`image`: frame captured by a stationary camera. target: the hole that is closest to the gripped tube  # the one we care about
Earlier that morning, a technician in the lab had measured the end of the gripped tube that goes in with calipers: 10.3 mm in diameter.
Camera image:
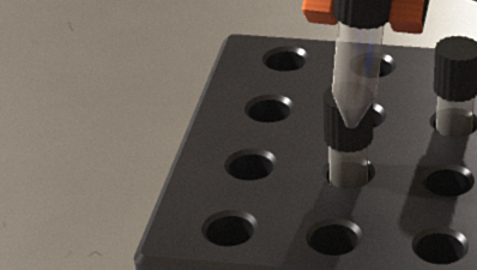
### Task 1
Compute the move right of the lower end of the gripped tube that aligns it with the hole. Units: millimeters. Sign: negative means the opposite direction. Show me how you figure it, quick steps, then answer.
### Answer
Tip at (351, 124), hole at (334, 236)
Gap along the axis ≈ 32.9 mm
Pushed straight in, it lands at (351, 232)
Its miss has a component of 17.6 px right
Scale that way ≈ 4.01 px/mm
Offset = 17.6 / 4.01 = 4.4 mm
=> -4.4

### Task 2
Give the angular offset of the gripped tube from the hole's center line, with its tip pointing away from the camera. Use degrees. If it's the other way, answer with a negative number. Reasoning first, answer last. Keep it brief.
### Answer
Tip at (351, 124)
30 mm back along its center line: (361, 15)
If it were straight, that would be at (350, 13)
The difference has a component of 1.4 px toward the camera
At about 2.32 px/mm, that's 1.4 / 2.32 = 0.6 mm
Its rear end leans asin(0.6 / 30) = 1° that way, so its tip points away from the camera
=> 1

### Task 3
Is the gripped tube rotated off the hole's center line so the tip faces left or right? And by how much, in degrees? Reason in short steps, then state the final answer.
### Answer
Tip at (351, 124)
30 mm back along its center line: (361, 15)
If it were straight, that would be at (350, 13)
The difference has a component of 11.1 px right
At about 4.55 px/mm, that's 11.1 / 4.55 = 2.4 mm
Its rear end leans asin(2.4 / 30) = 5° that way, so its tip points left
=> left, 5°
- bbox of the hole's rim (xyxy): [310, 221, 358, 252]
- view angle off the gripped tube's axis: 53°
